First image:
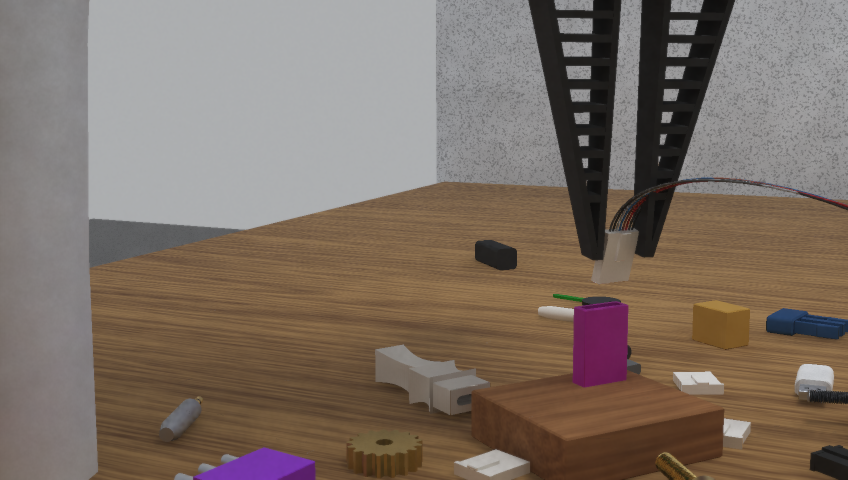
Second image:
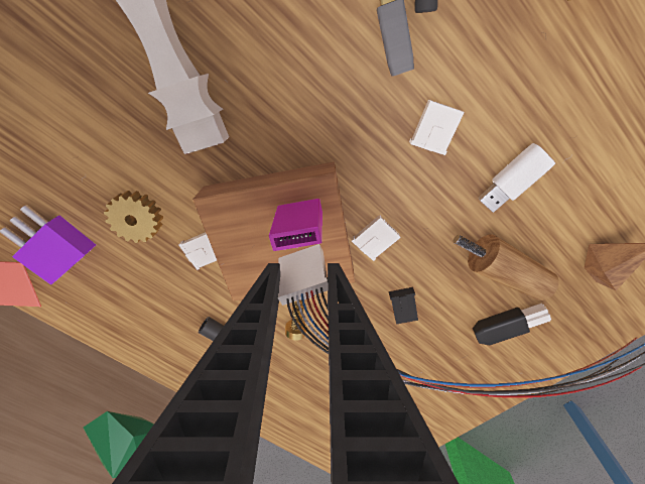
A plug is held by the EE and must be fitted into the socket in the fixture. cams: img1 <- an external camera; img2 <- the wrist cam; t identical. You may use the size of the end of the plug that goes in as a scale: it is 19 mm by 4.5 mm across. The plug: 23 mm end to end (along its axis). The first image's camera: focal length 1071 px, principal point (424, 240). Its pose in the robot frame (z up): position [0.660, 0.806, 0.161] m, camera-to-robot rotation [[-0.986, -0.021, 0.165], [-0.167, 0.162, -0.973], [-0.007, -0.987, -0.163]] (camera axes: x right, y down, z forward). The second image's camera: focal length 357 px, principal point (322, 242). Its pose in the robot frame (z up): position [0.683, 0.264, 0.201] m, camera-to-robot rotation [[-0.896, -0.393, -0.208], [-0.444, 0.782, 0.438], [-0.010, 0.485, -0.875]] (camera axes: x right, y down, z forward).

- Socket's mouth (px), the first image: (601, 305)
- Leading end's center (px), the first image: (609, 281)
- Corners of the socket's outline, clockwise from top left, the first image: (579, 307), (615, 302), (622, 304), (586, 309)
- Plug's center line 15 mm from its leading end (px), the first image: (616, 248)
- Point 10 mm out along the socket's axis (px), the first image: (601, 283)
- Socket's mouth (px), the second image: (295, 239)
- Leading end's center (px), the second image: (300, 254)
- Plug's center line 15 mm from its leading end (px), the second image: (303, 278)
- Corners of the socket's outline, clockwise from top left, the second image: (273, 238), (314, 231), (317, 240), (276, 247)
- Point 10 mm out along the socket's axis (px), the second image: (293, 250)
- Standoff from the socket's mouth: 11.0 mm
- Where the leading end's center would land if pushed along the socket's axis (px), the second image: (302, 241)
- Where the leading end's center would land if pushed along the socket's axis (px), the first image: (609, 305)
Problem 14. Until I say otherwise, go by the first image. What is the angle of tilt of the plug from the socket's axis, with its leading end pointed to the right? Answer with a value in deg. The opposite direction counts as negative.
-10
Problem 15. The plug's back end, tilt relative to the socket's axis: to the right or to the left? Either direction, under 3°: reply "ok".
Right
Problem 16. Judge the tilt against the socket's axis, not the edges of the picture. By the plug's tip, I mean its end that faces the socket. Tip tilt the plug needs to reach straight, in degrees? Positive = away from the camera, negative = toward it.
-6°
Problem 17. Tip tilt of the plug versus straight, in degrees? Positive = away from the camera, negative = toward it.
+6°
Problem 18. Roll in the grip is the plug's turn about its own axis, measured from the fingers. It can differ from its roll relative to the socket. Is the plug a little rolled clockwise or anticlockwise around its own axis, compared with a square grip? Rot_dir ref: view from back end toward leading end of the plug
Anticlockwise
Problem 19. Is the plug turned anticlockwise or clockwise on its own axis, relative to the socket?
Anticlockwise
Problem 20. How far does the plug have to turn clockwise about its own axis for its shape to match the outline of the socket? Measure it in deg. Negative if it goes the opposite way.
+9
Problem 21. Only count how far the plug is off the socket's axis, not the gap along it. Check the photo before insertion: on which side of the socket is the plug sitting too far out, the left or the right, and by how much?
The right, 3.4 mm
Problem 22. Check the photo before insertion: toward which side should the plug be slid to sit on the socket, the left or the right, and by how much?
The left, 3.4 mm
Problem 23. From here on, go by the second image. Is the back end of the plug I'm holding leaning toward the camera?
No.
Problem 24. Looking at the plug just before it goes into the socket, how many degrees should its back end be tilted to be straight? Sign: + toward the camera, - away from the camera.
+9°
